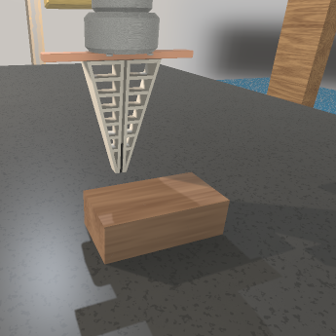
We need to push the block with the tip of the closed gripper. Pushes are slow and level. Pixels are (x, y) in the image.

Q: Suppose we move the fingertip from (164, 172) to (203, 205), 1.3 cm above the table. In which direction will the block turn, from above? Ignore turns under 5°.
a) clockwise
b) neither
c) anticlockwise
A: a
